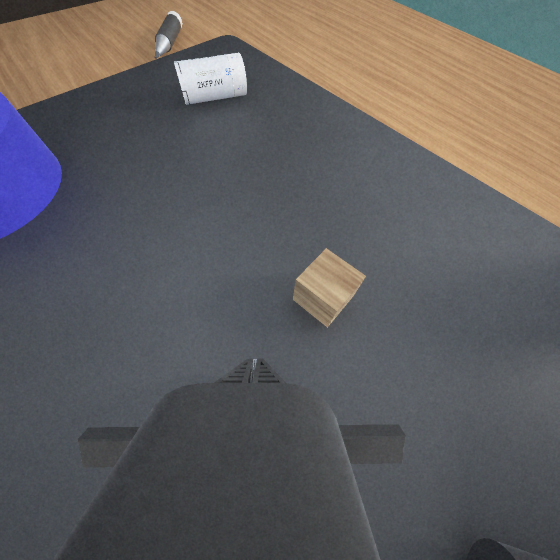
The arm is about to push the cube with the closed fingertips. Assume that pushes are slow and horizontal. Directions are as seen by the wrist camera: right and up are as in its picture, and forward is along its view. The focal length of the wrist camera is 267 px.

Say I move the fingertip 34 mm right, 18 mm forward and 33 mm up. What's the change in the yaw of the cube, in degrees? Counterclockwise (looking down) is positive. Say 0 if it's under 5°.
0

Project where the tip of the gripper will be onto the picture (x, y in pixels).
(317, 300)
